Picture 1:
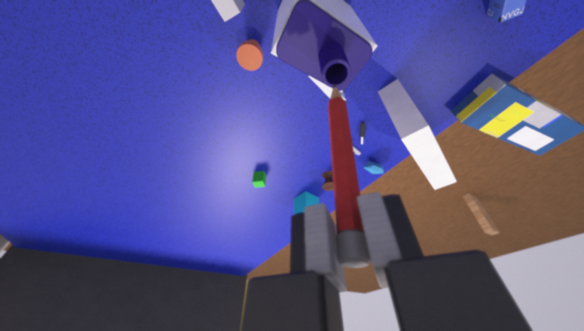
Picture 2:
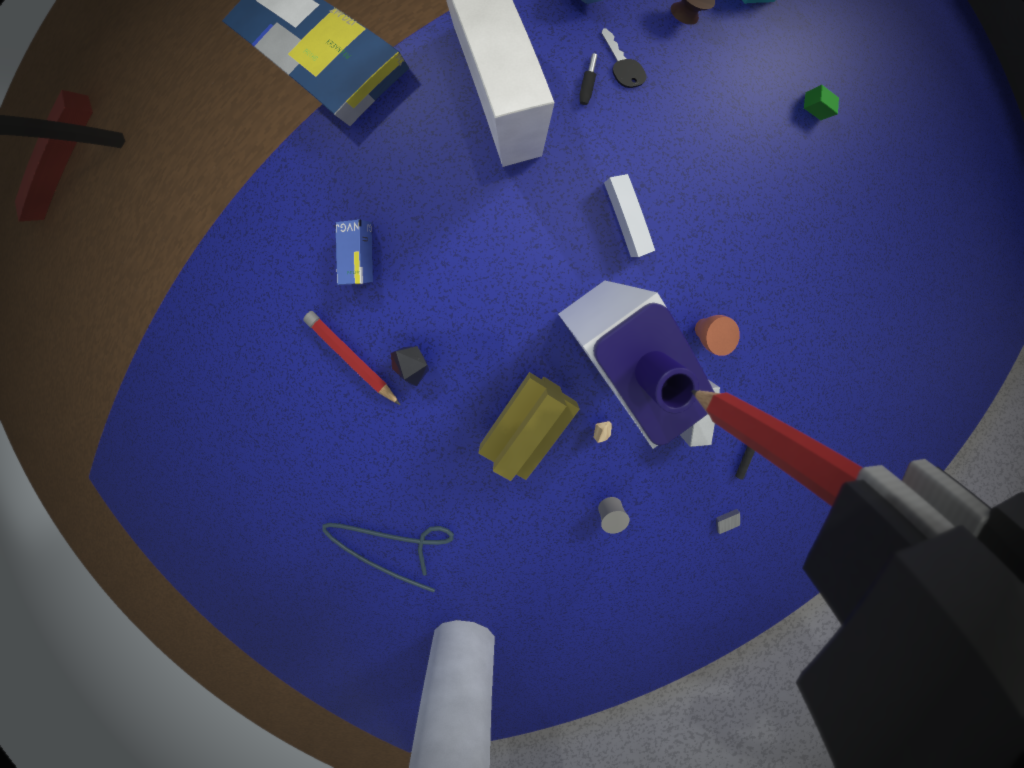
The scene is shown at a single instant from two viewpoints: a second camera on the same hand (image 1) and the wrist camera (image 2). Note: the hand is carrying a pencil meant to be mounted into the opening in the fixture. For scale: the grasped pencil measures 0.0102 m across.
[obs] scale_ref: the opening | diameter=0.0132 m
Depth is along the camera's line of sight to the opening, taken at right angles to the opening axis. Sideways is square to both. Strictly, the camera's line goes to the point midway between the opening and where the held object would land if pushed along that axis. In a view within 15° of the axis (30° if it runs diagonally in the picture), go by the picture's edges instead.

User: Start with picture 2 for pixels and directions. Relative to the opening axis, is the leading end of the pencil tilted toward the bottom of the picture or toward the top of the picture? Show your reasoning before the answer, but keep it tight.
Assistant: Leading end at (692, 391)
50 mm back along its center line: (784, 446)
If it were straight, that would be at (770, 456)
The difference has a component of 8.6 px toward the top of the picture
At about 3.79 px/mm, that's 8.6 / 3.79 = 2.3 mm
Its tail end leans asin(2.3 / 50) = 3° that way, so its leading end points toward the bottom of the picture
Final answer: Down
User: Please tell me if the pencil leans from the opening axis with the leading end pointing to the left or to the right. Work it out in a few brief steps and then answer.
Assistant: Leading end at (692, 391)
50 mm back along its center line: (784, 446)
If it were straight, that would be at (770, 456)
The difference has a component of 12.1 px to the right
At about 3.03 px/mm, that's 12.1 / 3.03 = 4.0 mm
Its tail end leans asin(4.0 / 50) = 5° that way, so its leading end points to the left
Final answer: Left
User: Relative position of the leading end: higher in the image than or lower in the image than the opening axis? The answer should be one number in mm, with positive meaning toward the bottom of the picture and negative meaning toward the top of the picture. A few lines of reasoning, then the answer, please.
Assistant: Leading end at (692, 391), opening at (678, 391)
Gap along the axis ≈ 6.7 mm
Pushed straight in, it lands at (685, 385)
Its miss has a component of 5.8 px toward the top of the picture
Scale that way ≈ 2.63 px/mm
Offset = 5.8 / 2.63 = 2.2 mm
Final answer: -2.2
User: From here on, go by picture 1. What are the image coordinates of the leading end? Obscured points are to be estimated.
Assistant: (334, 85)
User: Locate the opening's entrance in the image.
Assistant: (336, 74)
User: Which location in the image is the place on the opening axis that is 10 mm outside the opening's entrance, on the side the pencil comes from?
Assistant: (338, 83)
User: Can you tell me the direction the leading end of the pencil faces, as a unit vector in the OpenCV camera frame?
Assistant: [0.04, -0.80, 0.60]
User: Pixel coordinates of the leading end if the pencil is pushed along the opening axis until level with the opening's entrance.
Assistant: (333, 79)
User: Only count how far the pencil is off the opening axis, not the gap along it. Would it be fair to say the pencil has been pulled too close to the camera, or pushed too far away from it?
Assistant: pushed
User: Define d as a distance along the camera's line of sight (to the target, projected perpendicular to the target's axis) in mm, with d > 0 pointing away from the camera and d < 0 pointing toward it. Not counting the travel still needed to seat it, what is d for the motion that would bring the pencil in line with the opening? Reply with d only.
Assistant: -2.3
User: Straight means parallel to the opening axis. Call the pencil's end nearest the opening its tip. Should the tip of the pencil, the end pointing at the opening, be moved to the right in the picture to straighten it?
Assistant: No
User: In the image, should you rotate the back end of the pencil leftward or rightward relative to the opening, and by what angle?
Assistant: Rightward, 4°
